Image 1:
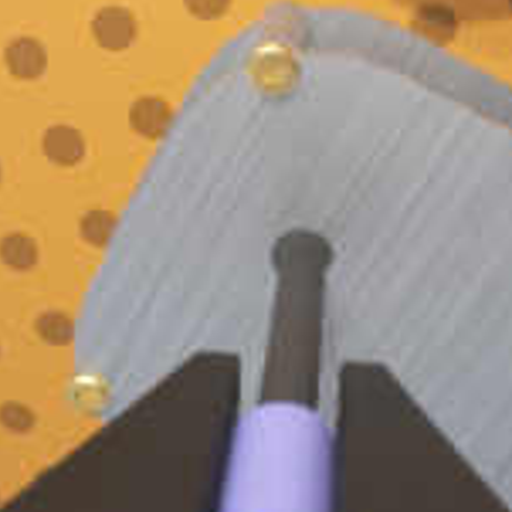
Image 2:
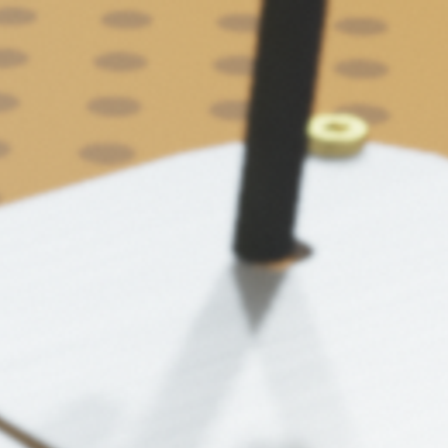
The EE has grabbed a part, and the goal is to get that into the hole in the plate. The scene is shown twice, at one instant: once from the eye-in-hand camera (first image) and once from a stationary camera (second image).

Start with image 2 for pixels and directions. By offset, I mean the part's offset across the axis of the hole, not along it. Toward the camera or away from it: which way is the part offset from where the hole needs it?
Toward
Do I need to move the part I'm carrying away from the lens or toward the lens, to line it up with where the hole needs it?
I need to move it away from the lens.
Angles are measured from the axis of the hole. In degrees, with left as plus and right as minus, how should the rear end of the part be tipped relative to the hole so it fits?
+2°
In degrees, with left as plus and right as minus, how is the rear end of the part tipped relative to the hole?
-2°
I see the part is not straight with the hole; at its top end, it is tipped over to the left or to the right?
It is tipped to the right.
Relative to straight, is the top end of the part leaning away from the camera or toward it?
It leans 6 degrees away from the camera.
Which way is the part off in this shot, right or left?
It's off to the left.
